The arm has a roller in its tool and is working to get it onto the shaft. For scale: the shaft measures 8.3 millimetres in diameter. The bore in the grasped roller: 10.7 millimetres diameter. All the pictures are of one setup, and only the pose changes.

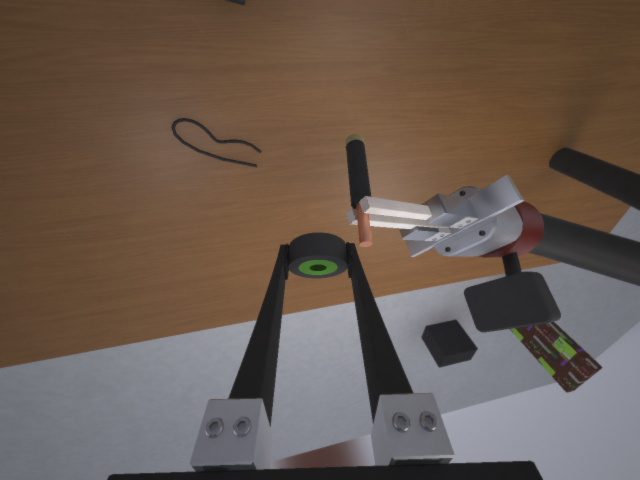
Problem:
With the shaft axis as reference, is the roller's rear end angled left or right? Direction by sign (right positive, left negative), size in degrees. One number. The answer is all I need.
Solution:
0
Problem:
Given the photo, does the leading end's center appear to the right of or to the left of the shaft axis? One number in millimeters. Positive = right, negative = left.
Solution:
-31.3
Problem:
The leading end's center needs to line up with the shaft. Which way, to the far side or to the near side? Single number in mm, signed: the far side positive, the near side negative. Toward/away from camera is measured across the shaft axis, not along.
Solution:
4.2
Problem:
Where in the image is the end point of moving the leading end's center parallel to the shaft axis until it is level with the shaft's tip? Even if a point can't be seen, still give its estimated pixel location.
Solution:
(317, 244)

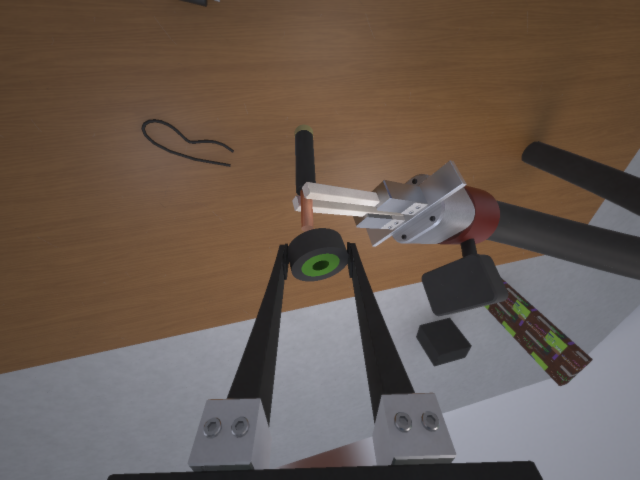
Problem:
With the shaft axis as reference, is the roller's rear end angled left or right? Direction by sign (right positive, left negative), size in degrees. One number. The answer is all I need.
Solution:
12
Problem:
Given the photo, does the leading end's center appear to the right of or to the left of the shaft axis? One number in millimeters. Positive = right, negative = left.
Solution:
4.2
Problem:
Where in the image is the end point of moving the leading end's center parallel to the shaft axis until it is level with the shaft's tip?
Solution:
(313, 228)

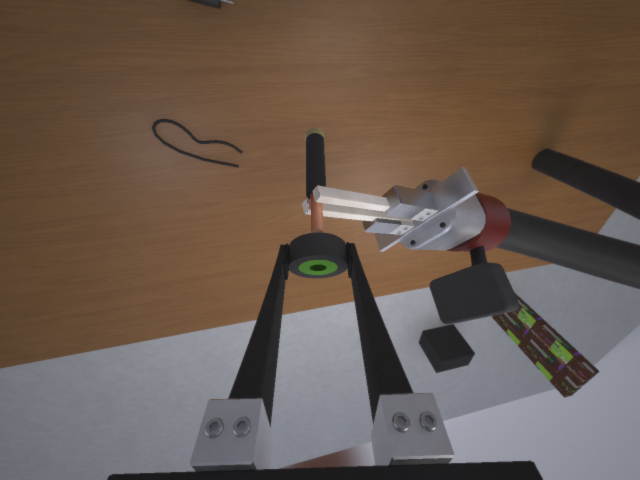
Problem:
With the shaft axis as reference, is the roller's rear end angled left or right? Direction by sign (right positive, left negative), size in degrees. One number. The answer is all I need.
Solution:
0
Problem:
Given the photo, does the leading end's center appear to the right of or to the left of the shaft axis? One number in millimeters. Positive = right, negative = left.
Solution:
0.0
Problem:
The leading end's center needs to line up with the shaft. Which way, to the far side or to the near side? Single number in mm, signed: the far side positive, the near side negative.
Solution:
0.0
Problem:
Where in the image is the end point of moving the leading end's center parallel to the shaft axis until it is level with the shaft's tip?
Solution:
(317, 232)
